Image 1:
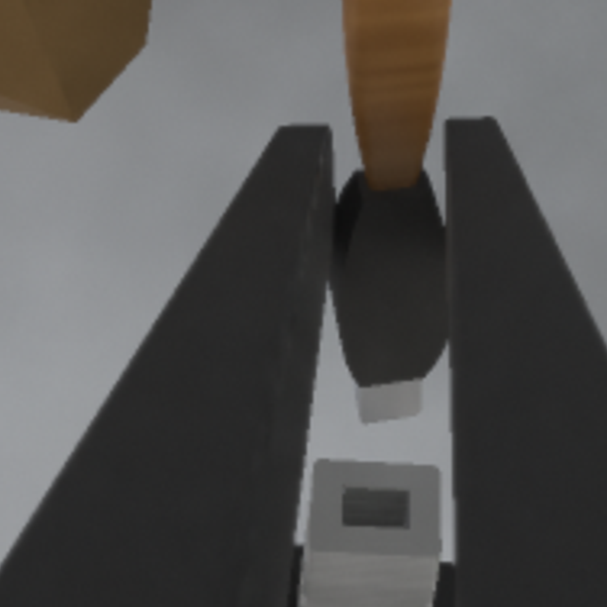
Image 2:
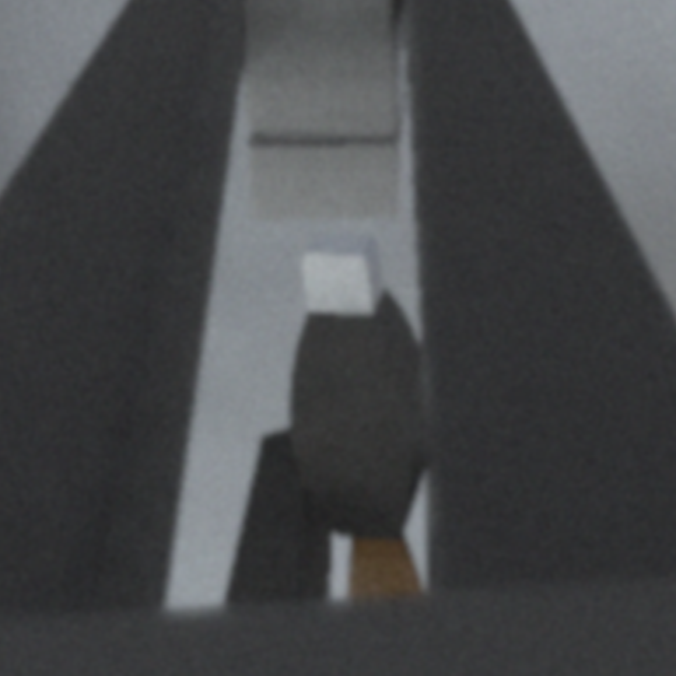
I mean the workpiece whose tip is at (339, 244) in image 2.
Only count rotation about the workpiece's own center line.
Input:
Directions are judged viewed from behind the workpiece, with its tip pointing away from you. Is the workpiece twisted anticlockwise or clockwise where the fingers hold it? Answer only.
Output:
anticlockwise

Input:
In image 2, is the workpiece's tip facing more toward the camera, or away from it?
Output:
toward
